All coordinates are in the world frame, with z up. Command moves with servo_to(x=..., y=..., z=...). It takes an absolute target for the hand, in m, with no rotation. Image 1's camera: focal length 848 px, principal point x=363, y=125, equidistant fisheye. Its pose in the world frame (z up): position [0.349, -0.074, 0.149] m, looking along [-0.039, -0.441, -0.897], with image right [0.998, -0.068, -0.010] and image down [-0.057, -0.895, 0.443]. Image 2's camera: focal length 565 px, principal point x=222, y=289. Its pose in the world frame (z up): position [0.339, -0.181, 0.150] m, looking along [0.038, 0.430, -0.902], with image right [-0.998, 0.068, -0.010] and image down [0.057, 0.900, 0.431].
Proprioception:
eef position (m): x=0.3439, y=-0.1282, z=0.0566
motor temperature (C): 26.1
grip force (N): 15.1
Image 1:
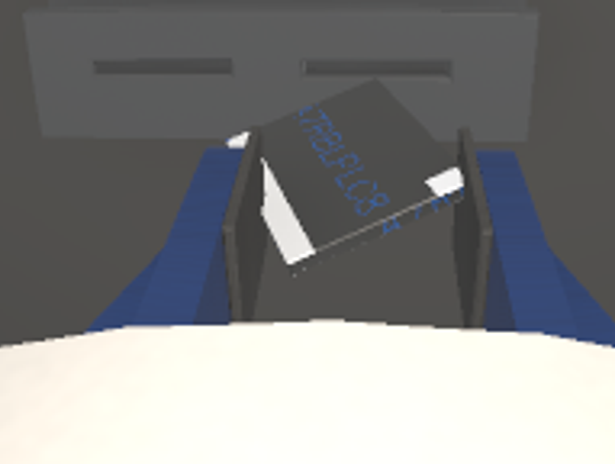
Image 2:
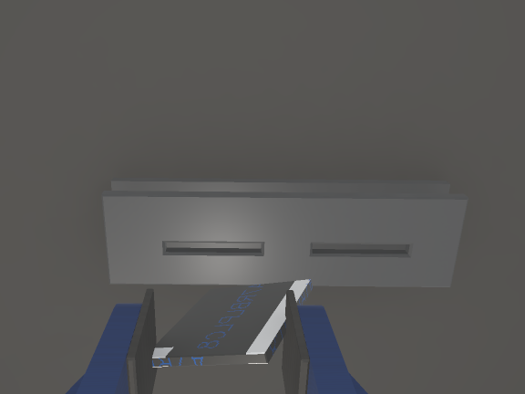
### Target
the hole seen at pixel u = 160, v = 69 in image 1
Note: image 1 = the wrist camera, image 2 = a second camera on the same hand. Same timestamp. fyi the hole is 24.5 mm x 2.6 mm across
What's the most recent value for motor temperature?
26.1 C
